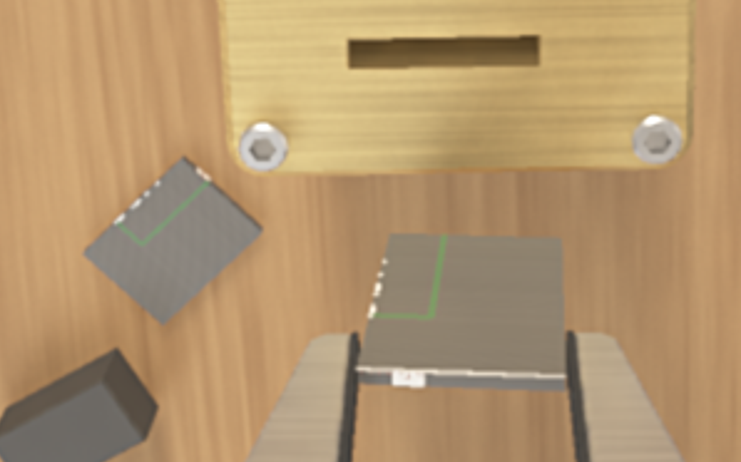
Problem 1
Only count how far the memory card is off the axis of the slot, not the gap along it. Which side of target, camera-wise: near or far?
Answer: Far.
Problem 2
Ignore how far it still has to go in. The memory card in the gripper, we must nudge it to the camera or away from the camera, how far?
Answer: To the camera, 27.4 mm.
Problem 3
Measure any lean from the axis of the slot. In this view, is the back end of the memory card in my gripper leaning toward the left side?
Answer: Yes
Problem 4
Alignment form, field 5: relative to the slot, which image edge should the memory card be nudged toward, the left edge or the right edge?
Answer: Left edge
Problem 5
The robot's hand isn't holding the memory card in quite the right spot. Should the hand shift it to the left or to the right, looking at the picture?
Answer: It should shift it to the left.
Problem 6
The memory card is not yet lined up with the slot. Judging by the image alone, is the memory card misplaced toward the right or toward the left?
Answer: Toward the right
